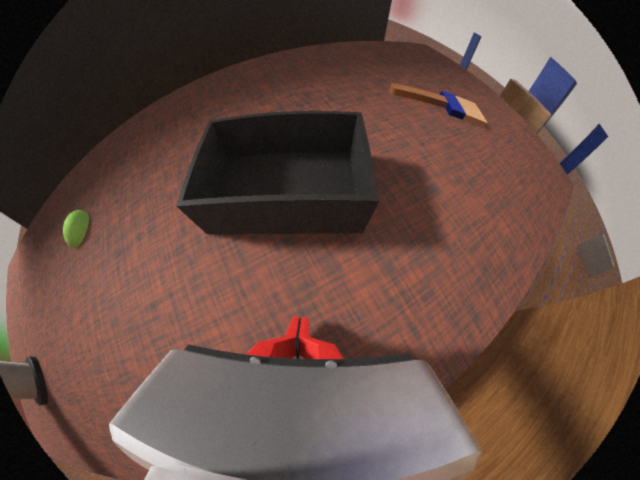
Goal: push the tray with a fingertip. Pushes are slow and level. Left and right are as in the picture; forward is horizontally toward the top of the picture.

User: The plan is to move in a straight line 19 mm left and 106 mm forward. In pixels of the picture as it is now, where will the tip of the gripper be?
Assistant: (281, 188)

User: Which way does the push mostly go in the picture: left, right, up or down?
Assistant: up

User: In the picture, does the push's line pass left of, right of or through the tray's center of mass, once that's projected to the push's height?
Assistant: Through it

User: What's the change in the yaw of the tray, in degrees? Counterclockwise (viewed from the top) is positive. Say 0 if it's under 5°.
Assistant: 0
